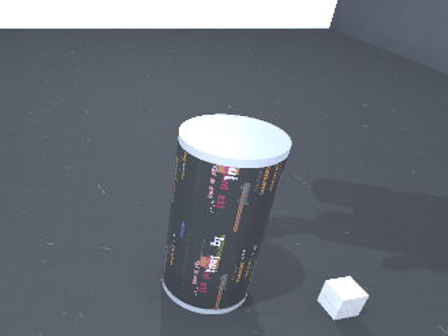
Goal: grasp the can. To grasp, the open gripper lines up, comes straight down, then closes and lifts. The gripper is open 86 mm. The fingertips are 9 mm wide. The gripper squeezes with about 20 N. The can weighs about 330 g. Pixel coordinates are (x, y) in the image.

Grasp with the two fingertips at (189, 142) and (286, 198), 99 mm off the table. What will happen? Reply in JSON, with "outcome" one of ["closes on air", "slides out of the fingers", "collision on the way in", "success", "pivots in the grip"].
{"outcome": "success"}
